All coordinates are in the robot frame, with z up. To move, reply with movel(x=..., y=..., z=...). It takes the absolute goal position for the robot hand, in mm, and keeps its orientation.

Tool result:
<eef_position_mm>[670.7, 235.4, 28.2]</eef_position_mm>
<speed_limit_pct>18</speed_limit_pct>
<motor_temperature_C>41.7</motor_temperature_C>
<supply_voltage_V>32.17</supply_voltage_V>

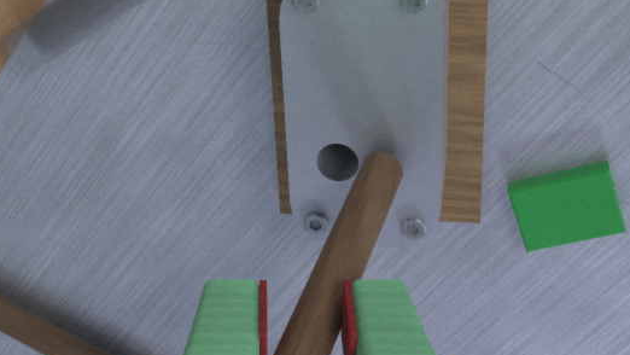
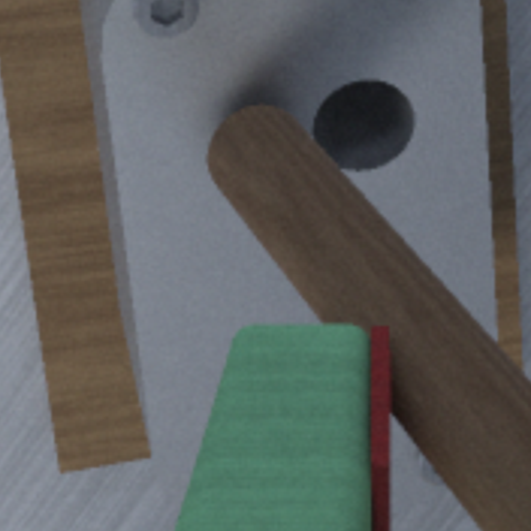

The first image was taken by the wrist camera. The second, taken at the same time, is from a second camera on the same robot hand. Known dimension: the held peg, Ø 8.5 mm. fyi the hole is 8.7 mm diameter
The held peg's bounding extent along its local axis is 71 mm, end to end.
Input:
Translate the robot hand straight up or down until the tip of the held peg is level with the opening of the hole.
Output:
movel(x=670.7, y=235.4, z=26.1)
